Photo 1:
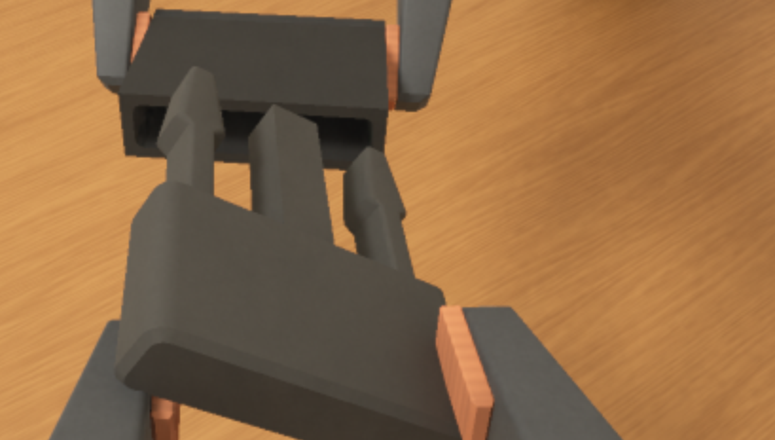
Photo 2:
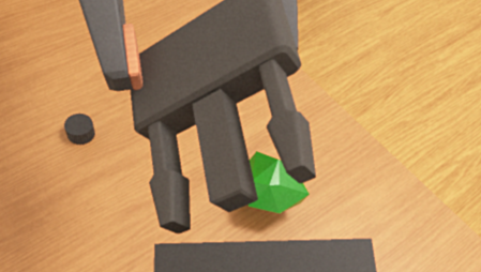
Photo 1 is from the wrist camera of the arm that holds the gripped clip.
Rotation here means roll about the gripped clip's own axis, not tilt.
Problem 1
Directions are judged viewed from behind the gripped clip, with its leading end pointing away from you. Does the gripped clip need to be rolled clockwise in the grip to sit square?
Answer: No
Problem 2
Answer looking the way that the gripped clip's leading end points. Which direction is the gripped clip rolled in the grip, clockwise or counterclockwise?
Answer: Clockwise
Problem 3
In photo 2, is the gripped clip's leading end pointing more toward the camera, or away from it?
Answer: Toward
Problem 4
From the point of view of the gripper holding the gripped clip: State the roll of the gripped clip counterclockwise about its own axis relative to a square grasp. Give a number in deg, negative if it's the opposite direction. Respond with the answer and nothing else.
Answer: -31.3
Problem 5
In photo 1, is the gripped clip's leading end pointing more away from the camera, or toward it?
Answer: Away
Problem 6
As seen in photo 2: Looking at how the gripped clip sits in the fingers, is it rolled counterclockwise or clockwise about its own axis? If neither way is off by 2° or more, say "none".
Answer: Counterclockwise
